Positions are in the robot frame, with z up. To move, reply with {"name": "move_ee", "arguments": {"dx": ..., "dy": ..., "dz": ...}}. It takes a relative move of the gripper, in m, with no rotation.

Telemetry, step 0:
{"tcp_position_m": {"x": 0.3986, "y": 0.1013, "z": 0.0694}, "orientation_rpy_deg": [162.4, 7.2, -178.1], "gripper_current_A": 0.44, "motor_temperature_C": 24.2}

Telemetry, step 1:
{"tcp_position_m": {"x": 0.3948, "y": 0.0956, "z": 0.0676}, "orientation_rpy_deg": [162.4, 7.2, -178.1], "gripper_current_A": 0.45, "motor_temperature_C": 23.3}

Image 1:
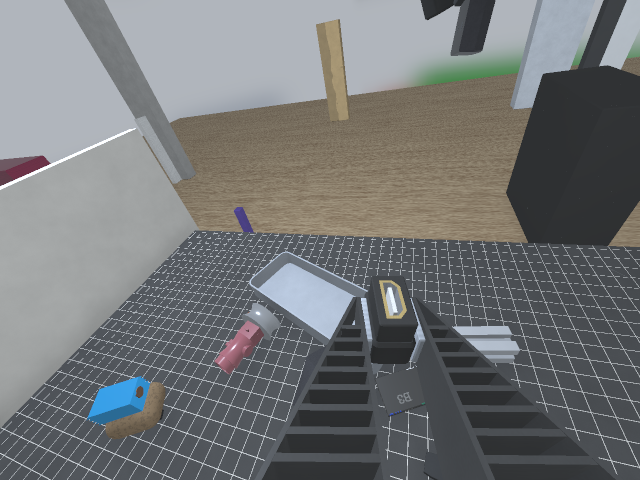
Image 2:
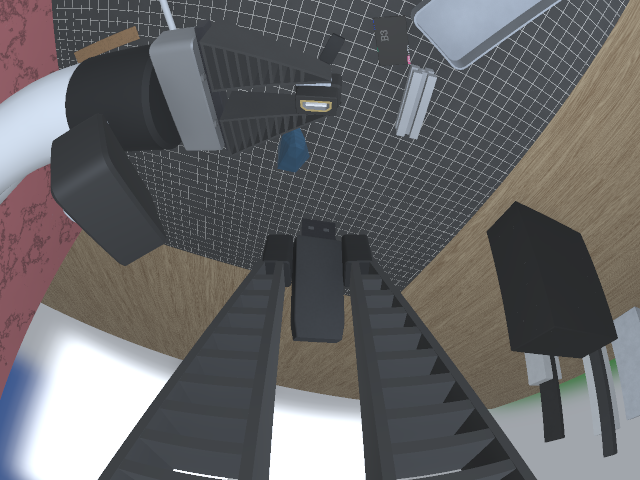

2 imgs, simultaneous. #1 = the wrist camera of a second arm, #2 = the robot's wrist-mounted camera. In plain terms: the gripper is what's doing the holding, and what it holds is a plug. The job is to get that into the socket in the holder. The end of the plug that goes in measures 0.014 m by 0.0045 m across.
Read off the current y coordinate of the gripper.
0.0956
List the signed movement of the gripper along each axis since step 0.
{"x": -0.0038, "y": -0.0057, "z": -0.0018}
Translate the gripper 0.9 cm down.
{"name": "move_ee", "arguments": {"dx": 0.0000, "dy": 0.0000, "dz": -0.0090}}
